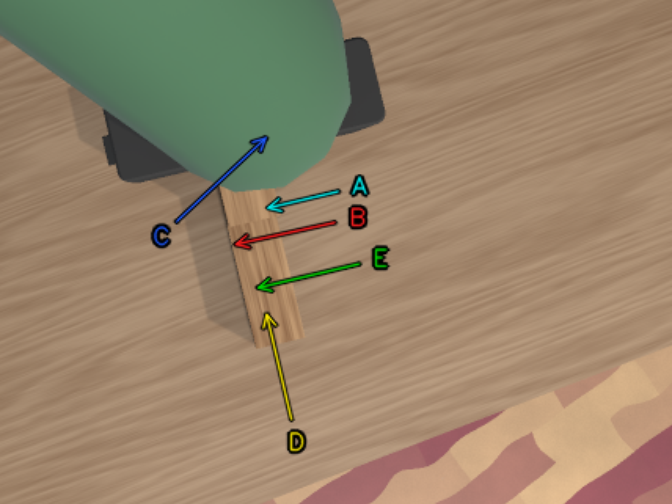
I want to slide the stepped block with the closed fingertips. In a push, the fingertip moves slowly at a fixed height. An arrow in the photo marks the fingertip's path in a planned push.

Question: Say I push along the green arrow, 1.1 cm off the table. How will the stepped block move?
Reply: It slides, and turns clockwise by about 25° (seen from above).
